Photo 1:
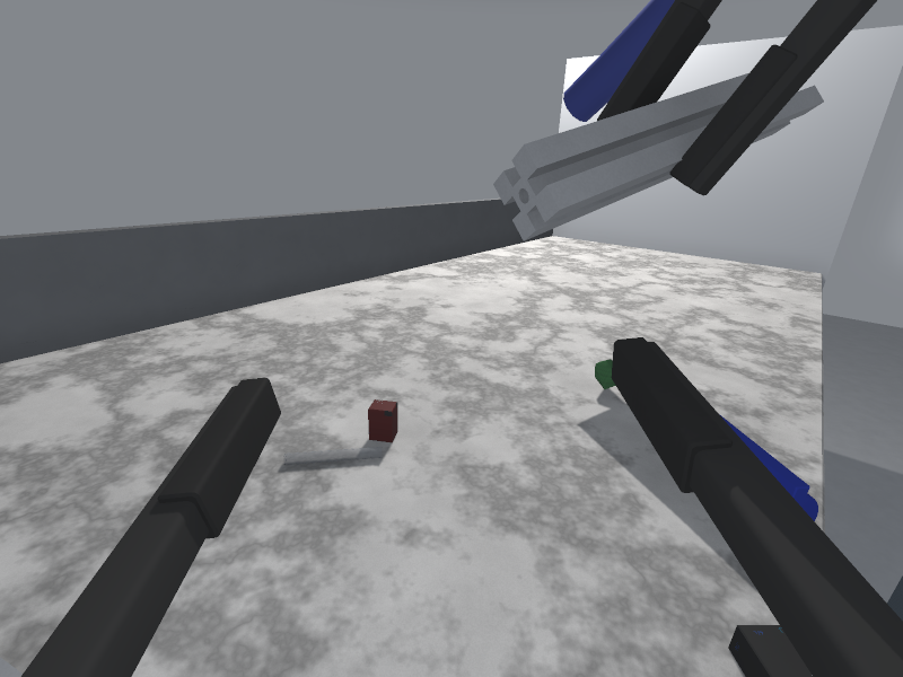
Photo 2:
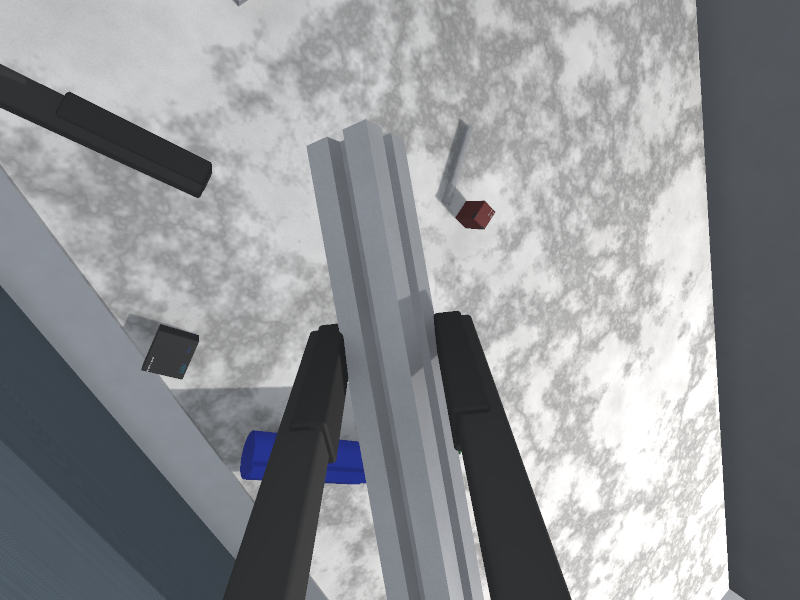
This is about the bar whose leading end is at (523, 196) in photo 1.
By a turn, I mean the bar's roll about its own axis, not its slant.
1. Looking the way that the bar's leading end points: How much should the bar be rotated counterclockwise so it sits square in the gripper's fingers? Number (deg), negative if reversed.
-28
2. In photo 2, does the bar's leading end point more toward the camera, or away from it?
Away
